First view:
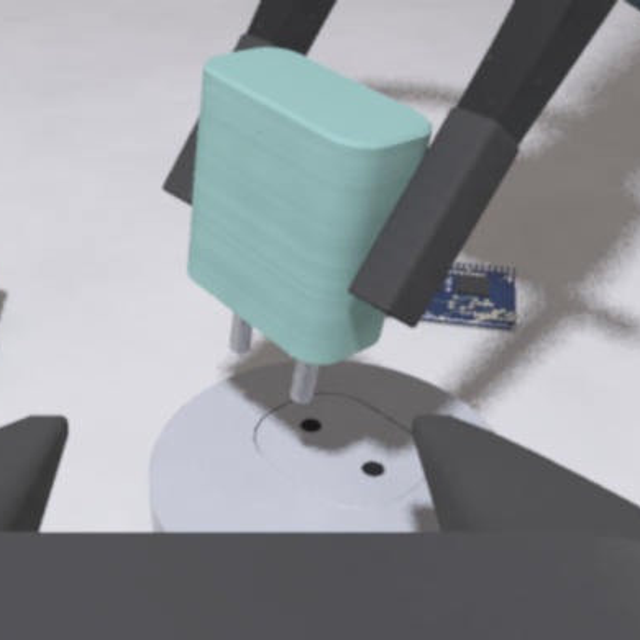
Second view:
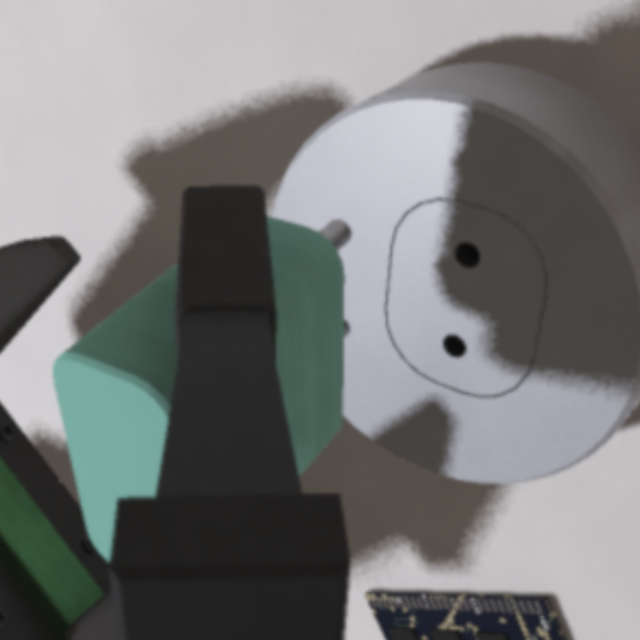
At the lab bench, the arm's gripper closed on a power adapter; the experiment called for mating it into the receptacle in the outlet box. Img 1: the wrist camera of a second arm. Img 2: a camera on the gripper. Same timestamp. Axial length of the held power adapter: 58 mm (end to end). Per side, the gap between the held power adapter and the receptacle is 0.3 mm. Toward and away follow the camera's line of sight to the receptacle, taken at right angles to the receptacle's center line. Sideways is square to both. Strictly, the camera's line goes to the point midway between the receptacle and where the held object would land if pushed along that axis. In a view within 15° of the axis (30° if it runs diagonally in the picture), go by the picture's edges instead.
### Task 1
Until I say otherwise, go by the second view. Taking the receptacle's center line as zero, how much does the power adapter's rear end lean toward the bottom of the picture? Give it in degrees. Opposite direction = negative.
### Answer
6
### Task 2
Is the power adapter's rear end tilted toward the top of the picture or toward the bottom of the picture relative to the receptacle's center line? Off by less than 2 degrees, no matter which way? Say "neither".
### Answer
Down
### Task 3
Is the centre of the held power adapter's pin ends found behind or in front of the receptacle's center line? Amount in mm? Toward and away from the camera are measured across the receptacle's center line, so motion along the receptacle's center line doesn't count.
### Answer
Behind, 1.1 mm
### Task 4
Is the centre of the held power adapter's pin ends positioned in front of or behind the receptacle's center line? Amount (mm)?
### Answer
Behind, 1.1 mm
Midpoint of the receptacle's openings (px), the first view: (341, 446)
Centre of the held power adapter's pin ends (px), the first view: (269, 373)
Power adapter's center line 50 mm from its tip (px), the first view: (307, 138)
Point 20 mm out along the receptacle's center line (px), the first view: (347, 372)
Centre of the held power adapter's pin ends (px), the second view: (341, 278)
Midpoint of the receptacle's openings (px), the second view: (460, 301)
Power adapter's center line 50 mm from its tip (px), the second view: (162, 451)
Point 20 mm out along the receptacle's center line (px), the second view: (404, 348)
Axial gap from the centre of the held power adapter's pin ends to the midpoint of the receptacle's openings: 20.7 mm
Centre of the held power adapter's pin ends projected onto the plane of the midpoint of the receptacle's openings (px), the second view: (403, 235)
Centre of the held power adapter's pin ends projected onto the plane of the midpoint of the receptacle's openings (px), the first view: (267, 450)
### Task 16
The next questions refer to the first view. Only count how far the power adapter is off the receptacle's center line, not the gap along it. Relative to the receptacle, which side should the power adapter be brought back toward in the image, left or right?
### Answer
Right
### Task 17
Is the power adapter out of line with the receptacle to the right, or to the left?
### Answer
left
